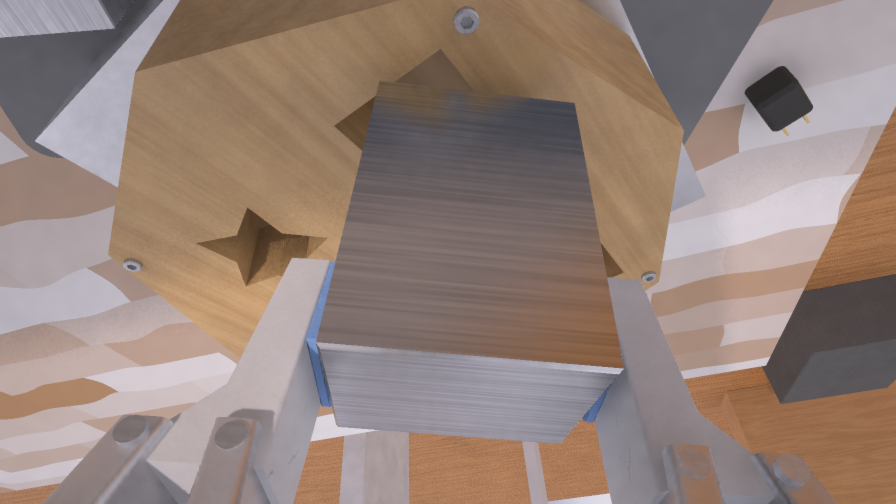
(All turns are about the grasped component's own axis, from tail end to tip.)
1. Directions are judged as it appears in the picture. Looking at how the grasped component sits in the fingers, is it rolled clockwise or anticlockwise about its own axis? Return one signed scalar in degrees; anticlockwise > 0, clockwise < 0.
-3
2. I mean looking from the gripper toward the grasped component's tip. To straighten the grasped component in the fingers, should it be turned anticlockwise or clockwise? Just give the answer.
Anticlockwise
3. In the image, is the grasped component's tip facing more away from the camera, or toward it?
Away
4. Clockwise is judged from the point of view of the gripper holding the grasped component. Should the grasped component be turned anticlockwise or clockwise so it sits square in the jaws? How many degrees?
3° anticlockwise
